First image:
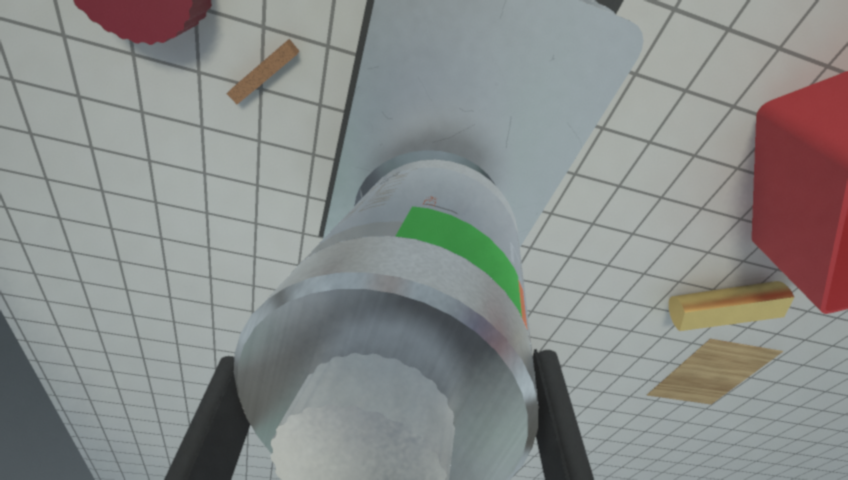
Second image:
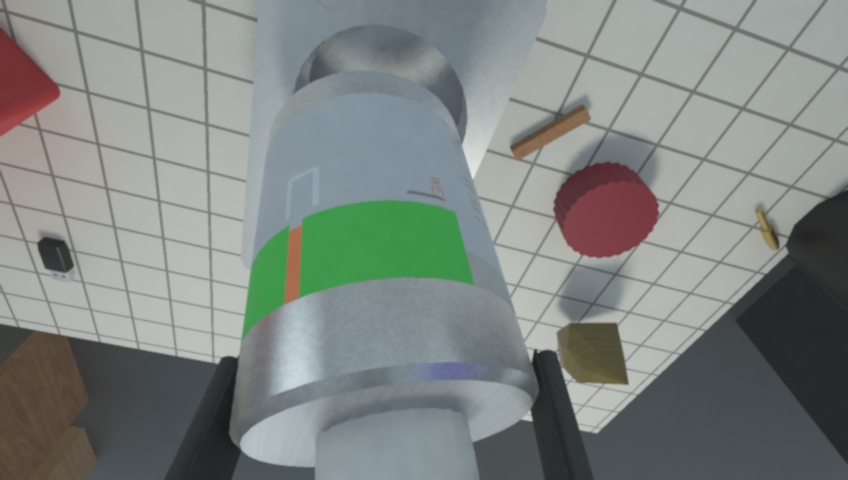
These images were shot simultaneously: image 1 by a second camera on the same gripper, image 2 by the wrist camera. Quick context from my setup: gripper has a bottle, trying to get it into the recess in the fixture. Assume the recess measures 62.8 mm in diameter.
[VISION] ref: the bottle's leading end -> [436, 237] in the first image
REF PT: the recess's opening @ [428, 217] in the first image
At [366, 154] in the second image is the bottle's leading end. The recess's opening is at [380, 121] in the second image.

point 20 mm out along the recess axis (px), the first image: [428, 248]
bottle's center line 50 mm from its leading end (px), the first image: [411, 310]
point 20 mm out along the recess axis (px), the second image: [373, 144]
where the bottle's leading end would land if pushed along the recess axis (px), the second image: [373, 132]
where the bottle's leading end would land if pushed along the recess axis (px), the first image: [434, 209]
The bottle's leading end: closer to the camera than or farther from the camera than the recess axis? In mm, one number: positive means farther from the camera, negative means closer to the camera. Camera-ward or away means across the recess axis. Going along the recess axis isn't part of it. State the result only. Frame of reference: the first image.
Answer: -4.1
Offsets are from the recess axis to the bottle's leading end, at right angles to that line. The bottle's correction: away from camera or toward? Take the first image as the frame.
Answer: Away from the camera.
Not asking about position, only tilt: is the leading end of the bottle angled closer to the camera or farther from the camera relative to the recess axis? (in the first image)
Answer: farther
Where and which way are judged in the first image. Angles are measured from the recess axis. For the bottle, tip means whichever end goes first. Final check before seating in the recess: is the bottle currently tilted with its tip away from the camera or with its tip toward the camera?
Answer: It is tilted with its tip 16° away from the camera.
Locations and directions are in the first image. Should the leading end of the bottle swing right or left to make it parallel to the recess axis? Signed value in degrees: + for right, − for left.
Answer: -9
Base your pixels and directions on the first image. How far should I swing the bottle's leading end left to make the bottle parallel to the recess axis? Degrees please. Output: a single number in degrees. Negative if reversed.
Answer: +9
